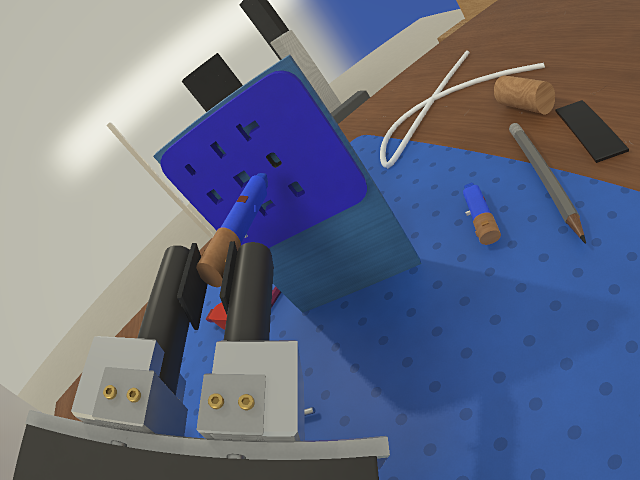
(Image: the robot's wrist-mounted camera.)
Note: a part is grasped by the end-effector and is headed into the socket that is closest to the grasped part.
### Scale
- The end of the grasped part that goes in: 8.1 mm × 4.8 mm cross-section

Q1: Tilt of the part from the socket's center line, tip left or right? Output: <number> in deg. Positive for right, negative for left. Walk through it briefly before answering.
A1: Tip at [263, 178]
50 mm back along its center line: [220, 254]
If it were straight, that would be at [244, 244]
The difference has a component of 20.9 px left
At about 2.57 px/mm, that's 20.9 / 2.57 = 8.1 mm
Its back end leans asin(8.1 / 50) = 9° that way, so its tip points right
=> +9
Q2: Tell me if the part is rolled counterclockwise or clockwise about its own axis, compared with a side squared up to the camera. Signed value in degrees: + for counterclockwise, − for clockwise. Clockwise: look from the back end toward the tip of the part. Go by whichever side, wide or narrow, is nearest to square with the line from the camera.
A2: +32
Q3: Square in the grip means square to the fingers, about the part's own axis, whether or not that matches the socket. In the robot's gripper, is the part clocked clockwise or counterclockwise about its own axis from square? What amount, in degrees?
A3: Counterclockwise, 1°
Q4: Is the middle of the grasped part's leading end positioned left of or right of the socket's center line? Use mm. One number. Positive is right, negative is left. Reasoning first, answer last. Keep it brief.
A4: Tip at [263, 178], socket at [273, 160]
Gap along the axis ≈ 21.7 mm
Pushed straight in, it lands at [269, 159]
Its miss has a component of 4.3 px left
Scale that way ≈ 1.85 px/mm
Offset = 4.3 / 1.85 = 2.3 mm
=> -2.3
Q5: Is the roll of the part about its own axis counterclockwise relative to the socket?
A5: No
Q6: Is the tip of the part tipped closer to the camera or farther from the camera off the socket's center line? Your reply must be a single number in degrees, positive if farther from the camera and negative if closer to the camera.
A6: -12
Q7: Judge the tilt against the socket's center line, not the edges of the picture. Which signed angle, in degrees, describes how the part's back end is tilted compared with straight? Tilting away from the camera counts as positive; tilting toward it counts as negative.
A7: +12°
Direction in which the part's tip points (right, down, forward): [0.24, -0.71, 0.66]
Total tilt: 15°
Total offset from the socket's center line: 2.3 mm
